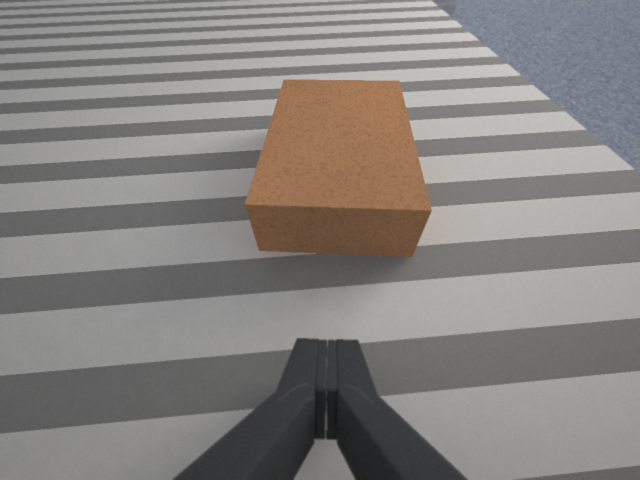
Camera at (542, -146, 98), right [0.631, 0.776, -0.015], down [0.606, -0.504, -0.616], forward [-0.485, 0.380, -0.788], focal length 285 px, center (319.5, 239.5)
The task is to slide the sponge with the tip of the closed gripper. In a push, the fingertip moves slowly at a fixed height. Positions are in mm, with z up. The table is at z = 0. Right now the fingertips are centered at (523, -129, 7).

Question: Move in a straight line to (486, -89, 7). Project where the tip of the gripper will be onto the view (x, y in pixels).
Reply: (344, 225)

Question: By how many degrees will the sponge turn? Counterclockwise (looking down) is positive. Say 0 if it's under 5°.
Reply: 0

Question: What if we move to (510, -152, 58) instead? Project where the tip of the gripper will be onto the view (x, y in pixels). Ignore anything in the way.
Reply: (164, 291)

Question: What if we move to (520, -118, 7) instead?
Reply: (345, 328)

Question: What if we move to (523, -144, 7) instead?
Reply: (286, 394)
